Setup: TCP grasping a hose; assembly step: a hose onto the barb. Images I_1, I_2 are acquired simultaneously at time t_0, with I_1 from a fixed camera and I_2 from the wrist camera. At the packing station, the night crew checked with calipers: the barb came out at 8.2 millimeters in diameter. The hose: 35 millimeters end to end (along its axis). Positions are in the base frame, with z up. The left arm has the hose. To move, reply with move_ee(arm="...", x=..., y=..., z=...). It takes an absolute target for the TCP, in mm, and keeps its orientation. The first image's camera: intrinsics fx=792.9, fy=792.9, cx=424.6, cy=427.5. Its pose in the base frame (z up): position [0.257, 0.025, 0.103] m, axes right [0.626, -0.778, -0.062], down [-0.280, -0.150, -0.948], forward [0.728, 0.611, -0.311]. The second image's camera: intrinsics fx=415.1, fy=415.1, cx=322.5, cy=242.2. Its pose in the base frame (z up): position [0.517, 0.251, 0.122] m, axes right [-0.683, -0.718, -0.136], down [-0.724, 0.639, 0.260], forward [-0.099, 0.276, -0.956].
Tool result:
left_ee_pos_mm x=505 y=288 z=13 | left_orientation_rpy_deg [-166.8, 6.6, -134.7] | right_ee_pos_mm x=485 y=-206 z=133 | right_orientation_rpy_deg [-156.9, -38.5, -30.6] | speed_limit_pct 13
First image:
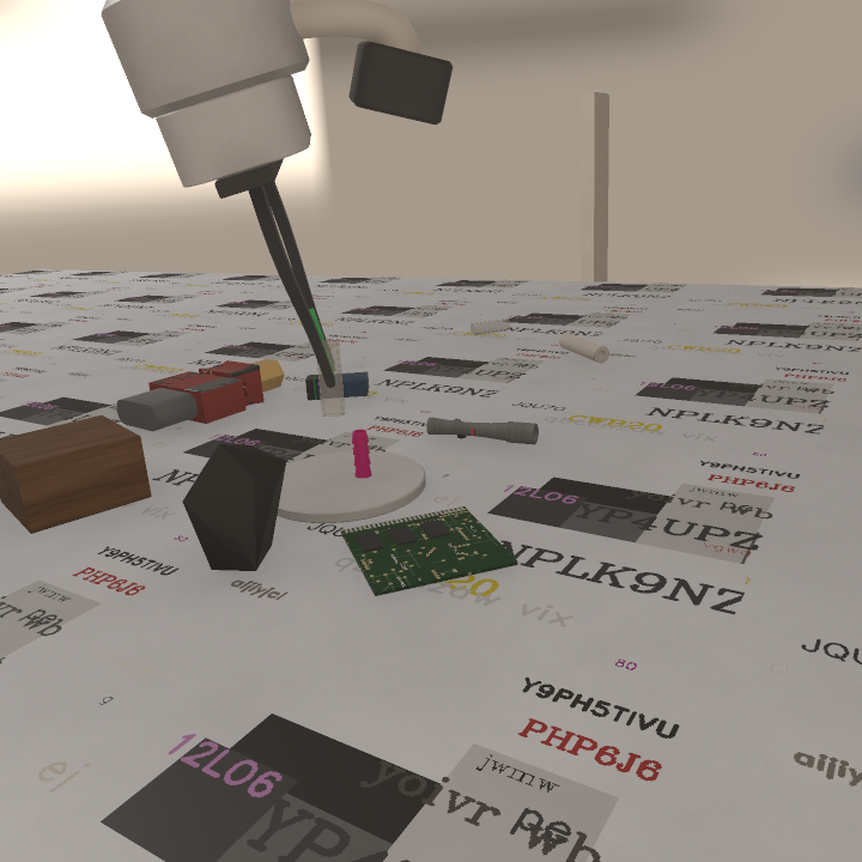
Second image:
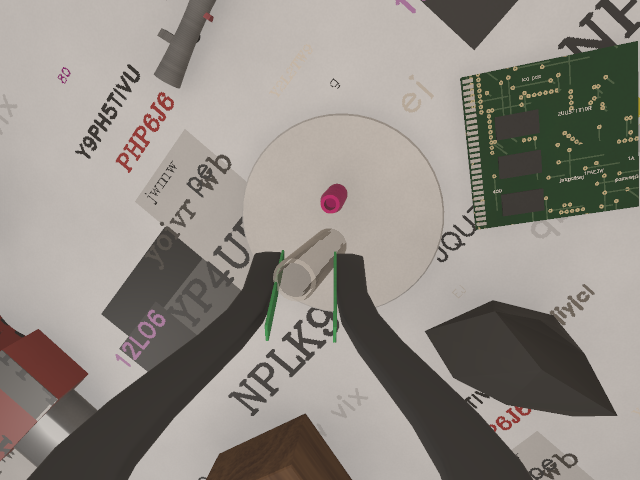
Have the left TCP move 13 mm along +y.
move_ee(arm="left", x=505, y=301, z=13)
